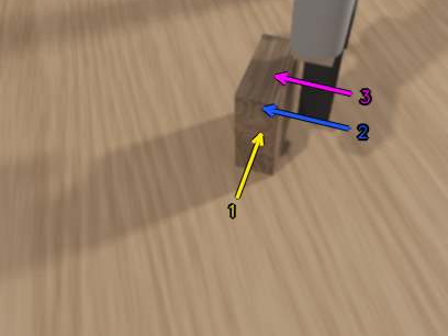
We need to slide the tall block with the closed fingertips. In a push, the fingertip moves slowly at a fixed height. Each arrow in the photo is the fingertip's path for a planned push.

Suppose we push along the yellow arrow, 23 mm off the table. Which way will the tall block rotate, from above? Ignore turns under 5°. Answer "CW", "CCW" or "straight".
straight
